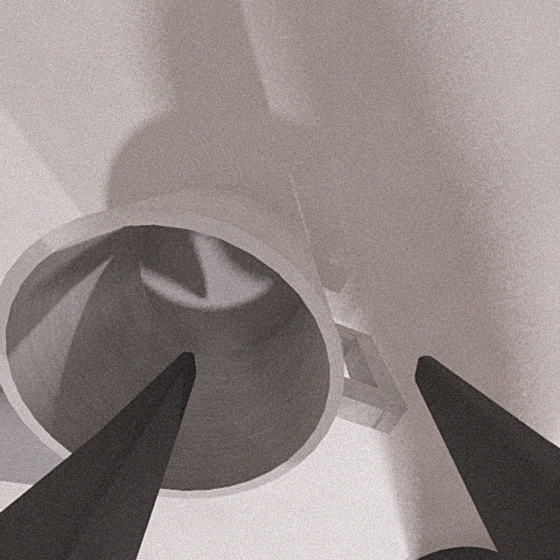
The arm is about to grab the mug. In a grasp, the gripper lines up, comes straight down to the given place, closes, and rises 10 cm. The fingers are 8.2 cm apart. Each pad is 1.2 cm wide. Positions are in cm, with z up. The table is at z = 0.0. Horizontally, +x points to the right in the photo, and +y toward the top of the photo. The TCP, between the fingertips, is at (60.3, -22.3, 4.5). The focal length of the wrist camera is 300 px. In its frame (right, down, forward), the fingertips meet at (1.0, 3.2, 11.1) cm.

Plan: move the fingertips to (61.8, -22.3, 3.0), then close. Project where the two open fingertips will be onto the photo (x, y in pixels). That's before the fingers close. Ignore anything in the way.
(238, 343) and (436, 346)

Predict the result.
It's held firmly, and lifts cleanly.
